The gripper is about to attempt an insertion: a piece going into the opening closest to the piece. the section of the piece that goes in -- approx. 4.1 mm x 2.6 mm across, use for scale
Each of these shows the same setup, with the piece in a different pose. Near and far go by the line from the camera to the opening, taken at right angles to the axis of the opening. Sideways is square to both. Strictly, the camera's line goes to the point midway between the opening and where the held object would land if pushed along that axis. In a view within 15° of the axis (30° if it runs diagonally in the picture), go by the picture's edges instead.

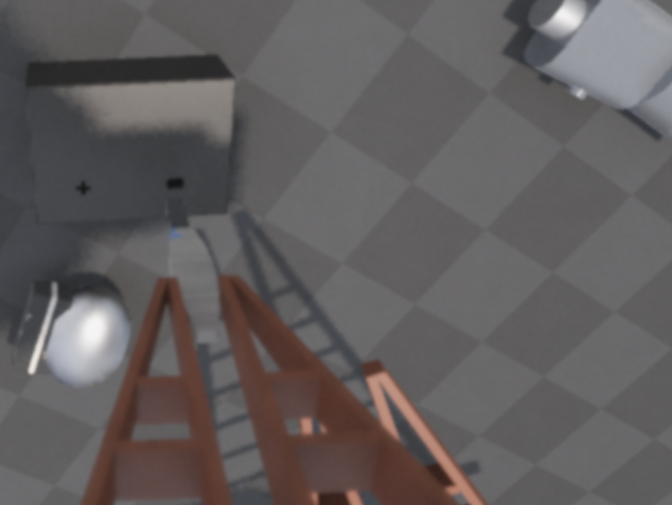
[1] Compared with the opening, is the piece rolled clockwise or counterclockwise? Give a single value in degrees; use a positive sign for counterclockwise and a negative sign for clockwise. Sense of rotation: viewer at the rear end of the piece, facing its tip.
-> +2
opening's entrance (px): [175, 183]

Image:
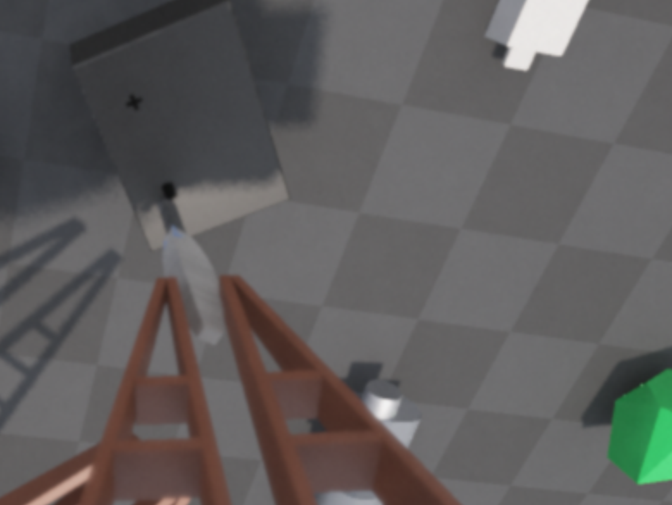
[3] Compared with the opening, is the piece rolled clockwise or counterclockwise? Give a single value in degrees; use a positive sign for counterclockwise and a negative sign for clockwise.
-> +40
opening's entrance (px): [169, 190]

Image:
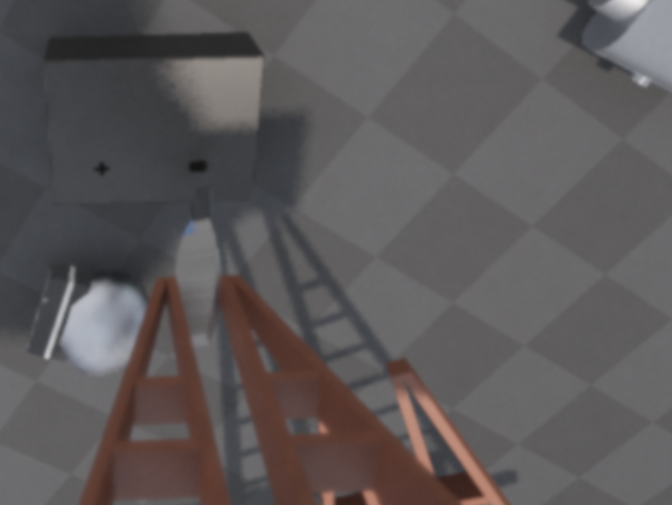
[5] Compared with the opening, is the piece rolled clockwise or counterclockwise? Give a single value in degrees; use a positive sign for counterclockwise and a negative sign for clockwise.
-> +13
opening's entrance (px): [198, 166]

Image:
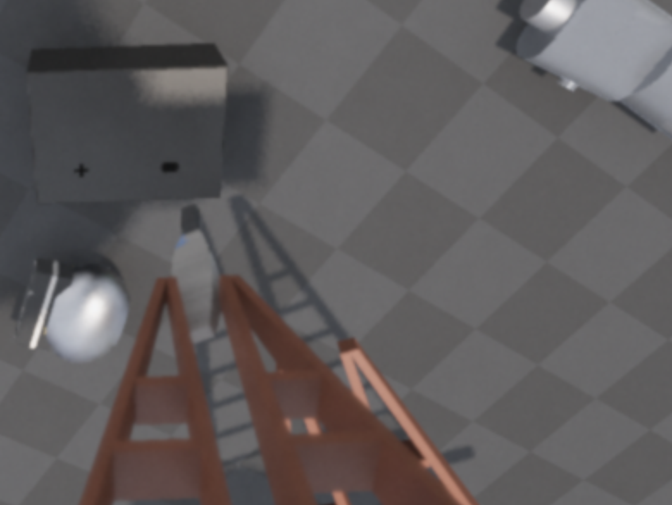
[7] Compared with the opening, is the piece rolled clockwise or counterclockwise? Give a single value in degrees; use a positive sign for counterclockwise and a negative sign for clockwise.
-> +24
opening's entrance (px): [170, 167]
